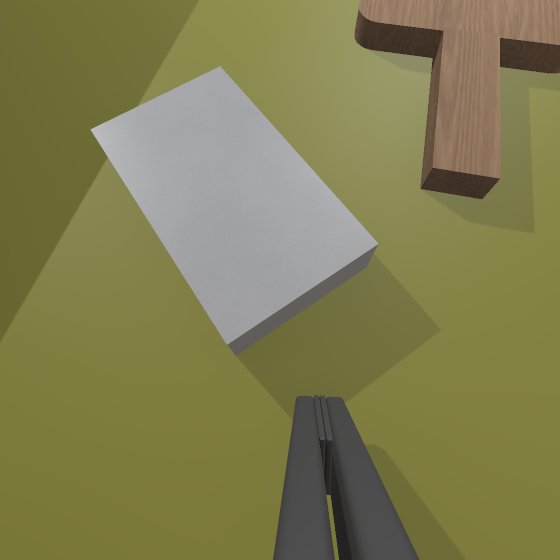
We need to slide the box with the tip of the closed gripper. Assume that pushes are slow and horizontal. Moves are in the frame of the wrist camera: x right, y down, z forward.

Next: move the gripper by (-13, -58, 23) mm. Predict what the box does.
It slides, and turns counterclockwise by about 10° (seen from above).

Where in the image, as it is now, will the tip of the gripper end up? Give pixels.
(279, 245)
